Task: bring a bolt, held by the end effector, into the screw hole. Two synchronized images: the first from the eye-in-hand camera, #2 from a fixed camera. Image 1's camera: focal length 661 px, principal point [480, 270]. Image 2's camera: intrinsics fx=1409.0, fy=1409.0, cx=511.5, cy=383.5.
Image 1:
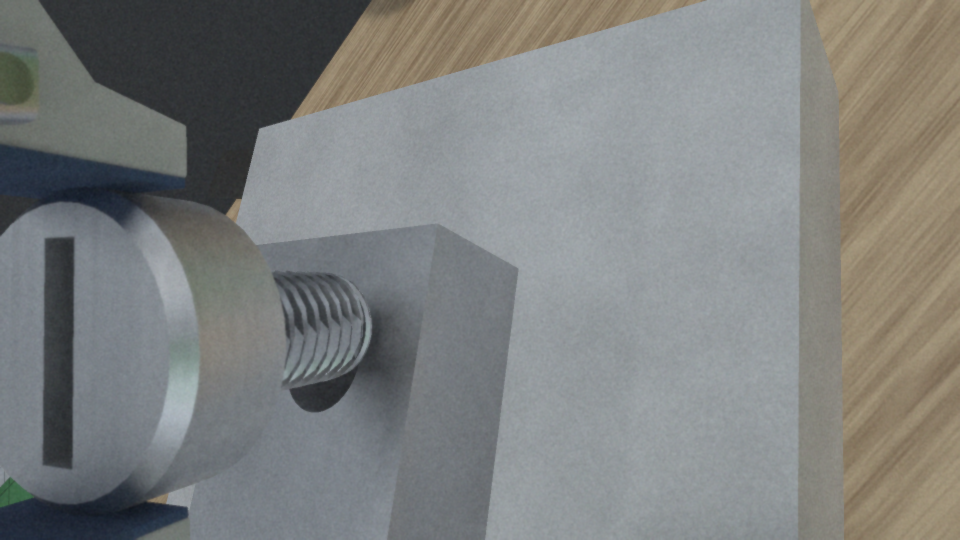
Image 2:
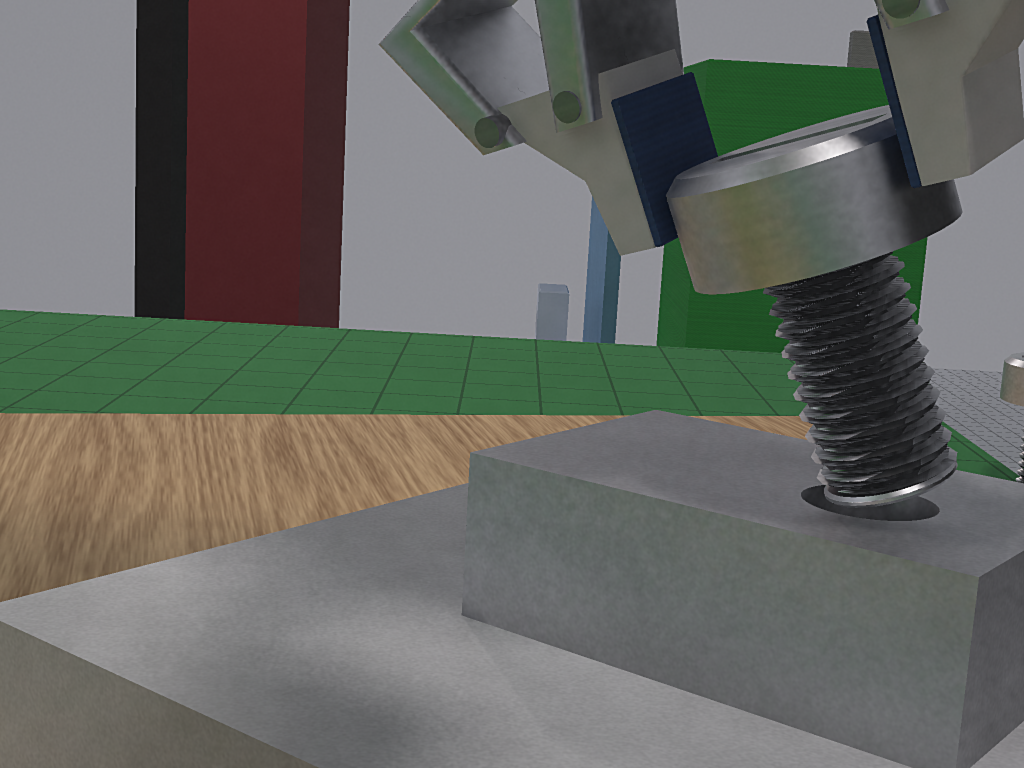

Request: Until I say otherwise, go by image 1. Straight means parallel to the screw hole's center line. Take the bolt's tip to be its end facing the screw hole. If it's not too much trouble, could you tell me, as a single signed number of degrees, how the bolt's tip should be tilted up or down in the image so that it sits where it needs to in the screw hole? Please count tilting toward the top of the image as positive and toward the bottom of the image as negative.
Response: -14°
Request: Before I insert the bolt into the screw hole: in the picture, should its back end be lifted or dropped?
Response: Lifted
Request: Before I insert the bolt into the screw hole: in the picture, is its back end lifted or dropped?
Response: Dropped
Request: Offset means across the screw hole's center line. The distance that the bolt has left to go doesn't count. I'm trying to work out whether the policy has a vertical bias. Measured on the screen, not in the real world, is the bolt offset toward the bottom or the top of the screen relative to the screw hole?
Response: Top
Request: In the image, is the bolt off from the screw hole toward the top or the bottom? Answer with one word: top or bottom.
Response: top
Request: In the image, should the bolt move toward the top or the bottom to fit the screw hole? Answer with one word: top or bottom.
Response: bottom
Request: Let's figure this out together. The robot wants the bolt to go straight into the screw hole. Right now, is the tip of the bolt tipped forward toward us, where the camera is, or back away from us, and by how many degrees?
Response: Back away from us, 16 degrees.
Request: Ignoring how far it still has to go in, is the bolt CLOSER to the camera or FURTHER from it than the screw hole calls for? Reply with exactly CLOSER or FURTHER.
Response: CLOSER
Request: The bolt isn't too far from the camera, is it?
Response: No, it isn't.
